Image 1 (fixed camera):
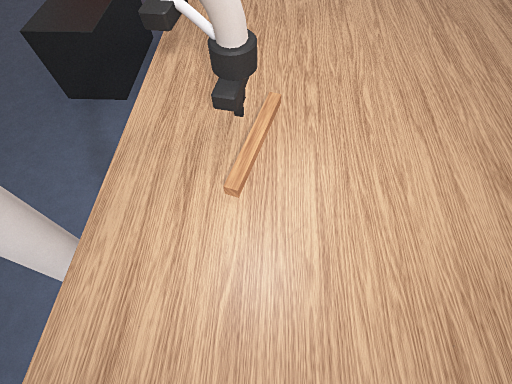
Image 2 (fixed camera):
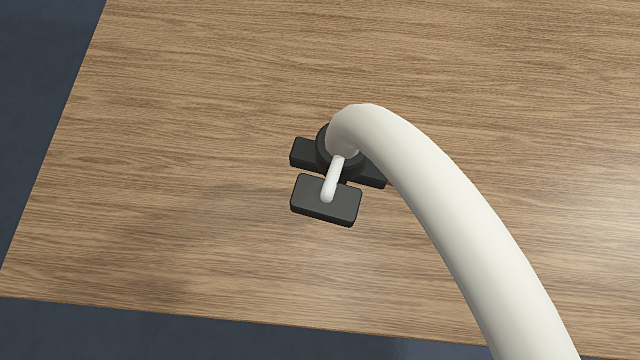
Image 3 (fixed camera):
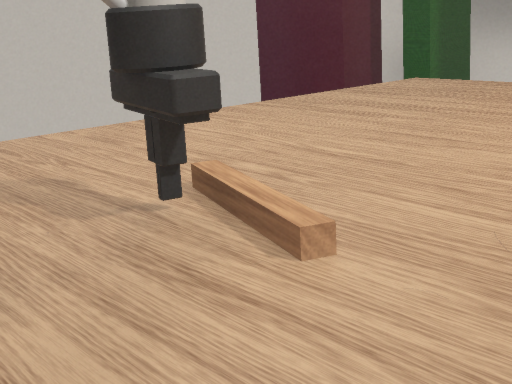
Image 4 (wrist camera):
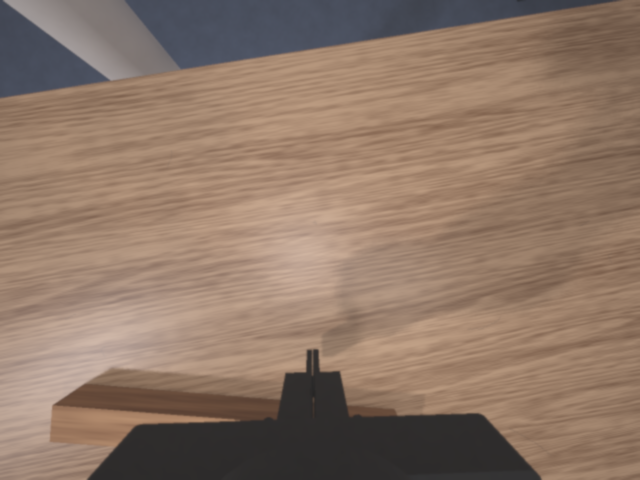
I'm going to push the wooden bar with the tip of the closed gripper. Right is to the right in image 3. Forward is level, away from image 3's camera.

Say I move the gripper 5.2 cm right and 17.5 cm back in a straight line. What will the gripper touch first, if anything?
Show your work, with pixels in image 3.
Path of the gripper's tip: (170, 198) to (233, 277)
Height above the table: 0.9 cm to 0.9 cm
Nothing is in the way.
Answer: Nothing
